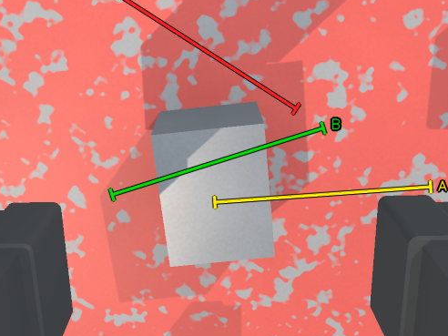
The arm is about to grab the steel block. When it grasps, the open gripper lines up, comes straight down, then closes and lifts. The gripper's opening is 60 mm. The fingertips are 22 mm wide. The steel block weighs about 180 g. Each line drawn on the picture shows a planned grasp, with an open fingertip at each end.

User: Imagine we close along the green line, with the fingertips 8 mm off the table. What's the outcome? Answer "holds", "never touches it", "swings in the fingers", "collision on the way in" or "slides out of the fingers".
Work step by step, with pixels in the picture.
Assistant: Open fingertips: (112, 194) and (323, 128)
Way in: clear.
The fingers overlap it by 15 mm from their tips.
Width at the pads: 31 mm
Once gripped, the pads press on it head-on.
Weight: about 180 g
Center of mass: (215, 180), 4 mm horizontally from the middle of where it's gripped
The pads can hold that.
Answer: holds
